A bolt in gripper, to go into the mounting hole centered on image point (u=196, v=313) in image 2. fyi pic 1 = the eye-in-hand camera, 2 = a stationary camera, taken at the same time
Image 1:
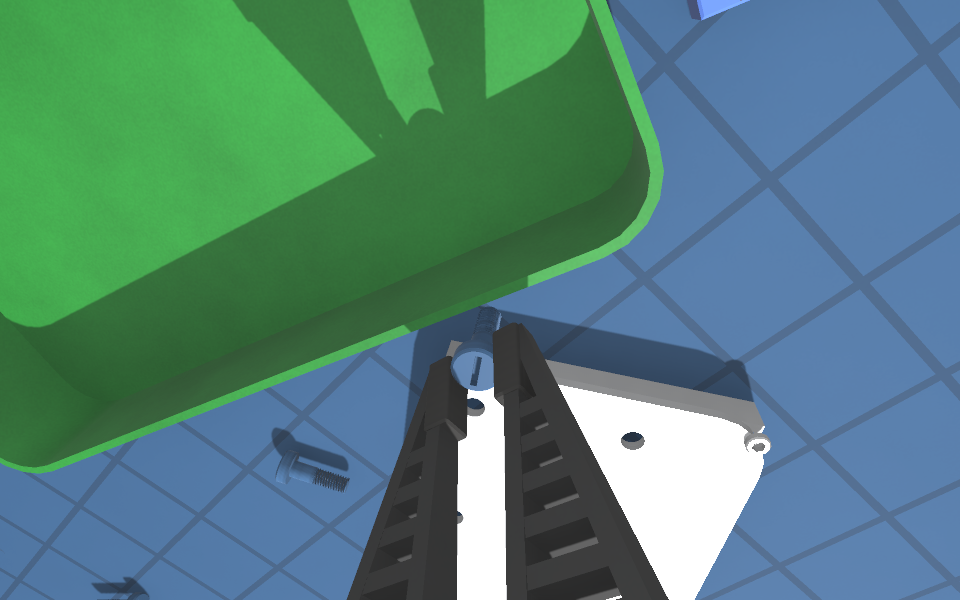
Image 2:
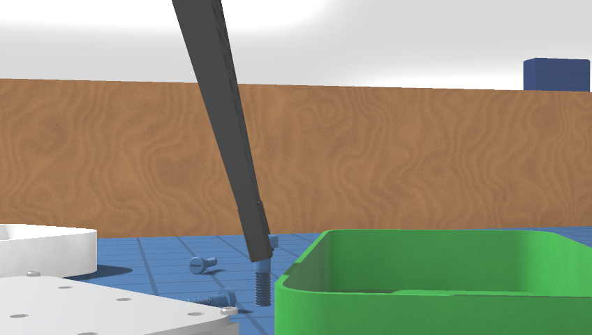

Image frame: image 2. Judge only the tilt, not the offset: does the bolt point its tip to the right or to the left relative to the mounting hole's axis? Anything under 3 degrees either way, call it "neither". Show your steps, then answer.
Tip at [262, 305]
10 mm back along its center line: [262, 277]
If it were straight, that would be at [262, 277]
The difference has a component of 0.0 px to the right
At about 2.83 px/mm, that's 0.0 / 2.83 = 0.0 mm
Its tail end leans asin(0.0 / 10) = 0° that way
Answer: neither
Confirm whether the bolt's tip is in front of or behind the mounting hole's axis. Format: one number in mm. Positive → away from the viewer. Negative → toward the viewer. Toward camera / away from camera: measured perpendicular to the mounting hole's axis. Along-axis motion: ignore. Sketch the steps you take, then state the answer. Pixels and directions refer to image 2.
Image 2: tip at [262, 305], mounting hole at [196, 313]
Image 1: tip at [489, 316], mounting hole at [473, 407]
Let g be the gap along the axis, d the offset away from image 2's camera, and s the offset to the right in image 2
s ≈ 24.4 mm
In image 2 it looks 2.3 mm out along the axis: 0.98 g + 0.19 d - 0.01 s = 2.3
In image 1 it looks -1.3 mm across the axis (right is positive): -0.64 d - 0.77 s = -1.3
Solving: g = 7.9 mm, d = -27.3 mm
Answer: -27.3
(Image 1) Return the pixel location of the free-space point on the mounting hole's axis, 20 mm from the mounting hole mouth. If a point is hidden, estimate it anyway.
[462, 454]
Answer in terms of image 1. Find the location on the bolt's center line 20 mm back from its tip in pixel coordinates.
[478, 359]
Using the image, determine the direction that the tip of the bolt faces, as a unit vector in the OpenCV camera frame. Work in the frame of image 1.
[0.14, -0.46, 0.88]
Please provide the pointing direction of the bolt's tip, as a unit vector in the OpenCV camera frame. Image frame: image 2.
[0.00, 1.00, 0.00]
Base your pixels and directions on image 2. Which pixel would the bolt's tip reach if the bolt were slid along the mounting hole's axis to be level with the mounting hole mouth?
[262, 327]
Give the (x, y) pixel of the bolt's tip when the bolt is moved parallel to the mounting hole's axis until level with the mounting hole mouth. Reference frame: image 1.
[493, 301]
